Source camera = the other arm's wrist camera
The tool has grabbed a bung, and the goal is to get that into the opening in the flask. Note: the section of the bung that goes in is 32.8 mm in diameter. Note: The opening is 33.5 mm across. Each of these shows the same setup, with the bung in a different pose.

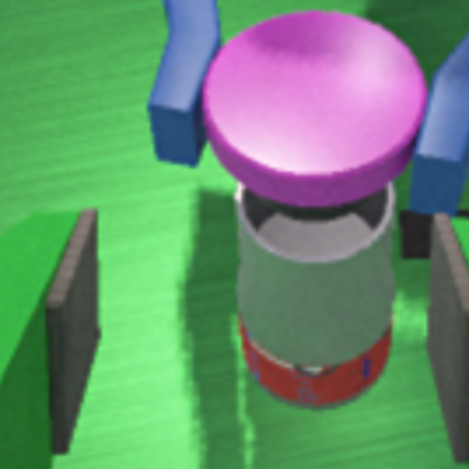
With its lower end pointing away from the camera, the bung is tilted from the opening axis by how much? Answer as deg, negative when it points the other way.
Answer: 0

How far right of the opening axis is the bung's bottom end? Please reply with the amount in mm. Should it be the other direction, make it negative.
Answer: 0.0

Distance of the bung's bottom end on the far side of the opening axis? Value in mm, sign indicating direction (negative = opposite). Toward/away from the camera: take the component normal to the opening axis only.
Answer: 0.0
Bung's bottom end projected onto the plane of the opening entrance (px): [314, 194]

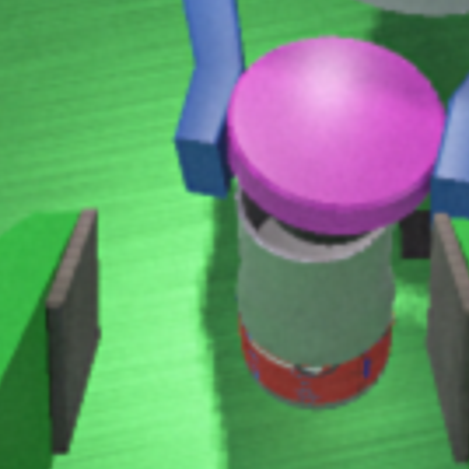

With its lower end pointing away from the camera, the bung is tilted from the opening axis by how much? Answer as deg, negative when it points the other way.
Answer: 1

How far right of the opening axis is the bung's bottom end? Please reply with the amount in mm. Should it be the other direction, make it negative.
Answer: 2.5

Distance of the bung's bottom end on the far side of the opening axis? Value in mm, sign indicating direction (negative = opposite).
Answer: -1.1
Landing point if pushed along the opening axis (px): [325, 198]

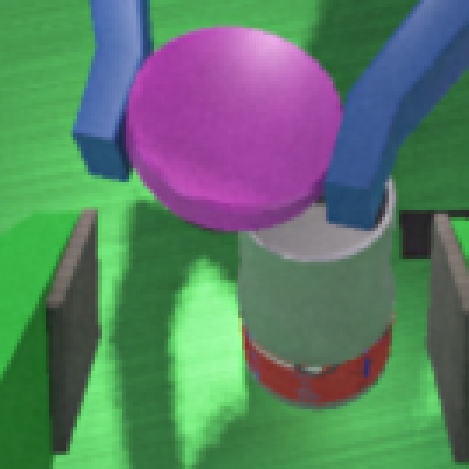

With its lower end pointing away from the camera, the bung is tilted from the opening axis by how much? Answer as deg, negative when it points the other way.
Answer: 7

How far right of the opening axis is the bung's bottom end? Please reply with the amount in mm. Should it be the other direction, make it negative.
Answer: -21.2

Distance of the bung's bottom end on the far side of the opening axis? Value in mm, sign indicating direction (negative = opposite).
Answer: 3.4
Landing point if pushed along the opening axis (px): [221, 187]

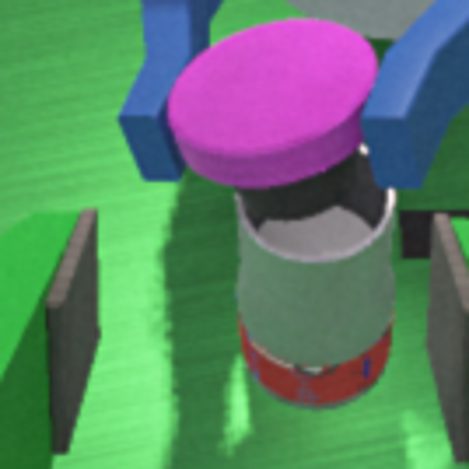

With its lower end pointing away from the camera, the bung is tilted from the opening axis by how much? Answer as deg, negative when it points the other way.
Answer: -12

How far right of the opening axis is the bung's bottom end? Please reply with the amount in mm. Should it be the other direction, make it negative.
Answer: -3.3

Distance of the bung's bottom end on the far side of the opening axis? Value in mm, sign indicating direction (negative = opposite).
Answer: 1.5
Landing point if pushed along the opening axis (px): [300, 189]

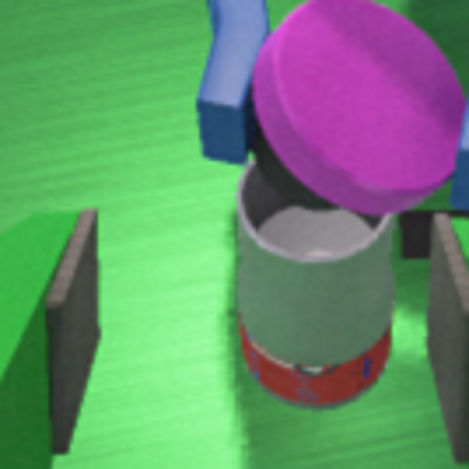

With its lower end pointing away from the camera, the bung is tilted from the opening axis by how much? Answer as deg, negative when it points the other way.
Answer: 7

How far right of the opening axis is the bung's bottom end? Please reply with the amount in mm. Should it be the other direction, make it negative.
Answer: -1.4

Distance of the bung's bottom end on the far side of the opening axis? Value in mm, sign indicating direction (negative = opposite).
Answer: -1.9
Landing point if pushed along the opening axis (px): [308, 200]

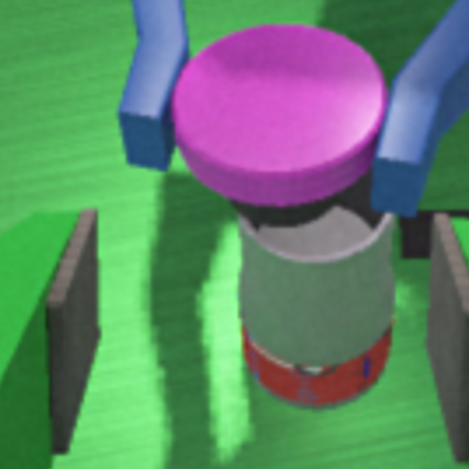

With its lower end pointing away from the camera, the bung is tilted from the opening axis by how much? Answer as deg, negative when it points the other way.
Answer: -4

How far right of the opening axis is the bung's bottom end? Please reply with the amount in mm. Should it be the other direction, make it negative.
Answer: -6.9

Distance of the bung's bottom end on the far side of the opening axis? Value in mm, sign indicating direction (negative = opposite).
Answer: 3.1
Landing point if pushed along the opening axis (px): [284, 183]
